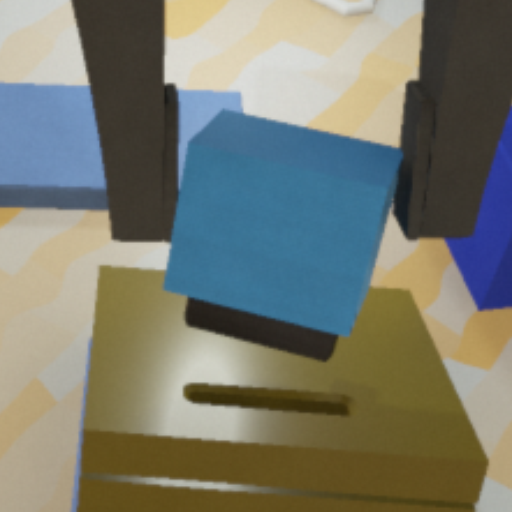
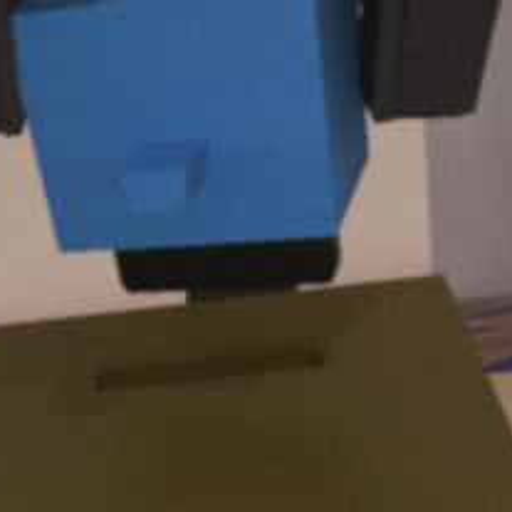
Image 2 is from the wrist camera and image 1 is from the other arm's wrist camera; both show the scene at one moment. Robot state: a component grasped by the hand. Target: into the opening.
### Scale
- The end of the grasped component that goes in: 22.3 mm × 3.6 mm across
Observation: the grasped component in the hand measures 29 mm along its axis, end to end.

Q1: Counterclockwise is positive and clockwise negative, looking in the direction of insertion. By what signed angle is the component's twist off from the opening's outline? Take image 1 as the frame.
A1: -16°

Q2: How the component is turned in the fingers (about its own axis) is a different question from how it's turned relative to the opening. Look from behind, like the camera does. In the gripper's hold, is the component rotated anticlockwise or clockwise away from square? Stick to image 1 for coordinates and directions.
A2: It's rotated clockwise by 17 degrees.

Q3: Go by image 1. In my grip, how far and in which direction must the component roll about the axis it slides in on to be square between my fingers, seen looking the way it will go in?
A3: 17° counterclockwise

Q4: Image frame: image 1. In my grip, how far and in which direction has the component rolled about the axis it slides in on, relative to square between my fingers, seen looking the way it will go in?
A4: 17° clockwise

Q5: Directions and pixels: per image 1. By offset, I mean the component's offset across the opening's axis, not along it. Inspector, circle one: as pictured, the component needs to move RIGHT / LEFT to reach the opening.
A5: Right

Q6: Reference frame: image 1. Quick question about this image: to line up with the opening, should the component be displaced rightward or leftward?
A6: It should be displaced rightward.

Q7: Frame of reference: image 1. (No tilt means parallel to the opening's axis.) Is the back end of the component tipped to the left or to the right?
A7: right

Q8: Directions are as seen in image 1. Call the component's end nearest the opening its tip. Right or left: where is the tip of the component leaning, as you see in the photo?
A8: left

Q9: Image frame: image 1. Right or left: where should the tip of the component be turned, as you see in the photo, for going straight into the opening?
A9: right
